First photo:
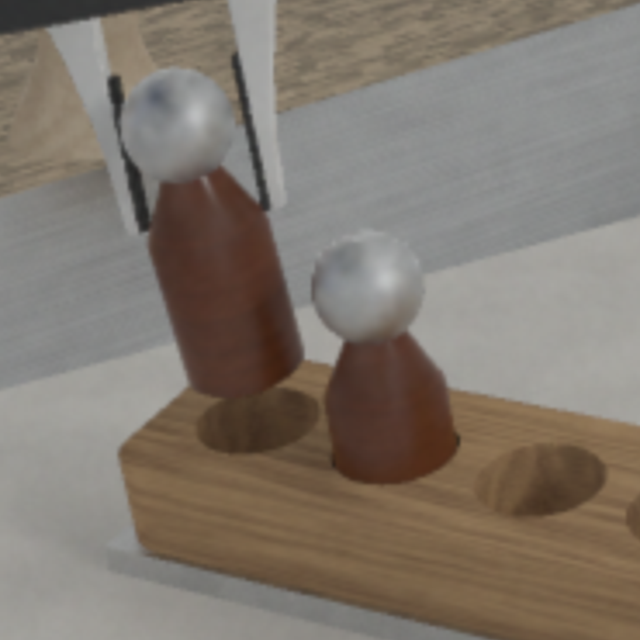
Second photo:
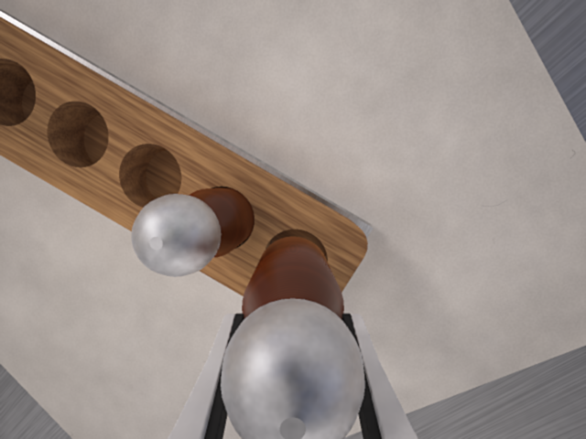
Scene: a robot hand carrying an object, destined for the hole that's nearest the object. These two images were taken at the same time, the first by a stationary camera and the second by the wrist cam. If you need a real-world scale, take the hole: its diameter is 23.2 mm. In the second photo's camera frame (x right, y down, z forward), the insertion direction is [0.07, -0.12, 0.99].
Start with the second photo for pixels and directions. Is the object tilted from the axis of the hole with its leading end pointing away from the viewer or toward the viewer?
Away
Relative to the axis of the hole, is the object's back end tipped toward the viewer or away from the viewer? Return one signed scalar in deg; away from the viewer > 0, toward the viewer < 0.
-2
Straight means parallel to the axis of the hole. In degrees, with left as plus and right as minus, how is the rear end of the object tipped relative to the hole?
-4°
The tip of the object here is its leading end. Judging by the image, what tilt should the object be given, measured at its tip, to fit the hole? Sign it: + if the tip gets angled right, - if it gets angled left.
4°
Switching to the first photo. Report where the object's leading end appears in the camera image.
(246, 366)
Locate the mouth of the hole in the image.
(257, 420)
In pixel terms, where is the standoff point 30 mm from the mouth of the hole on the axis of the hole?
(229, 277)
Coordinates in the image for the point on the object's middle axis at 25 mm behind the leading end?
(212, 247)
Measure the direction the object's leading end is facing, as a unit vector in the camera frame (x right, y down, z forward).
[0.20, 0.83, 0.52]
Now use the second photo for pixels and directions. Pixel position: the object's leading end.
(293, 270)
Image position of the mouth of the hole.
(295, 261)
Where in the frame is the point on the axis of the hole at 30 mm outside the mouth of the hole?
(287, 293)
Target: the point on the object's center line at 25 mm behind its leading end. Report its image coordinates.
(293, 302)
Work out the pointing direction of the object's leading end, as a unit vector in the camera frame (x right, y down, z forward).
[0.00, -0.11, 0.99]
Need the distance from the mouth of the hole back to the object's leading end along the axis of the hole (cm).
1.2 cm
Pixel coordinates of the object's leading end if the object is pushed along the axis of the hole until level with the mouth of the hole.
(295, 260)
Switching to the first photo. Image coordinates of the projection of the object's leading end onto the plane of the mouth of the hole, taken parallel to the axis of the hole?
(257, 420)
